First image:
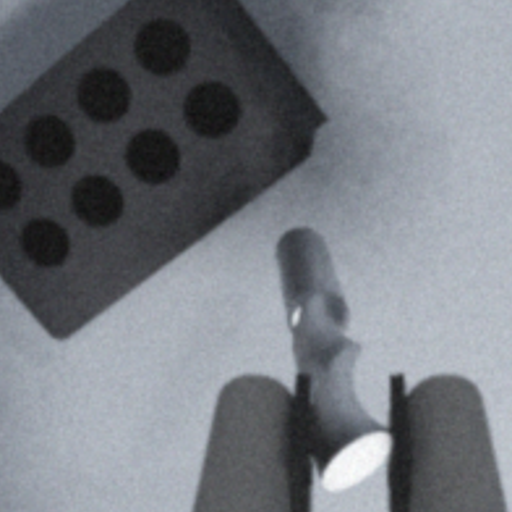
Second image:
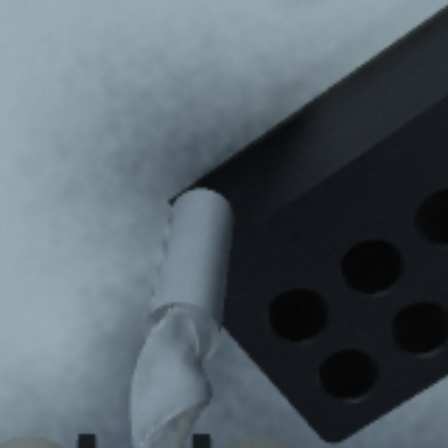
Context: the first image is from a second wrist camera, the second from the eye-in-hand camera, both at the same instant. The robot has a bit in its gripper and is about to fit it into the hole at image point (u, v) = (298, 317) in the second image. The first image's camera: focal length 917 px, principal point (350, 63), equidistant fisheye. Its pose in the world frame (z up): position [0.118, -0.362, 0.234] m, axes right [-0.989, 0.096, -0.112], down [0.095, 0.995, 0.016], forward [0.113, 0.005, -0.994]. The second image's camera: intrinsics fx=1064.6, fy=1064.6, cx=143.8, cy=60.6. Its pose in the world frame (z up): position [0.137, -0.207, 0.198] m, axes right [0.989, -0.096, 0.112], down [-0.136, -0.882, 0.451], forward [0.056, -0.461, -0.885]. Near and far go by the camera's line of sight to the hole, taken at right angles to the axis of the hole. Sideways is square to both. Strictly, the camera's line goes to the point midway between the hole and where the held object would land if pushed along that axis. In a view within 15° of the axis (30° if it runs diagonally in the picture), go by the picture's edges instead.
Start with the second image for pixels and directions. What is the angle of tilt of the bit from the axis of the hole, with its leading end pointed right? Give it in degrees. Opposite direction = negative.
8
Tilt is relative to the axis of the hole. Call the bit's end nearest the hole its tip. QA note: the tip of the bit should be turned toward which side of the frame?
Left
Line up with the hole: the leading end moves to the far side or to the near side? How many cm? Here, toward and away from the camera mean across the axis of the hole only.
far side, 3.2 cm
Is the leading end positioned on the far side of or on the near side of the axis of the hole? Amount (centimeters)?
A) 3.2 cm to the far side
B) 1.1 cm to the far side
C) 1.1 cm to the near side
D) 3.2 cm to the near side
D
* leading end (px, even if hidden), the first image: (301, 249)
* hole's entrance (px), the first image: (211, 110)
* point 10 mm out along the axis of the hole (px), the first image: (204, 120)
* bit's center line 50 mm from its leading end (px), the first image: (326, 347)
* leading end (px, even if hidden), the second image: (202, 214)
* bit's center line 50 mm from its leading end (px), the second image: (172, 387)
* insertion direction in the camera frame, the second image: [-0.01, -0.33, 0.94]
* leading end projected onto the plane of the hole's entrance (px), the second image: (199, 188)
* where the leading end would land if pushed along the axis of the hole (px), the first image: (303, 233)
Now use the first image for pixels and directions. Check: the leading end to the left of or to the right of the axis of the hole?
right
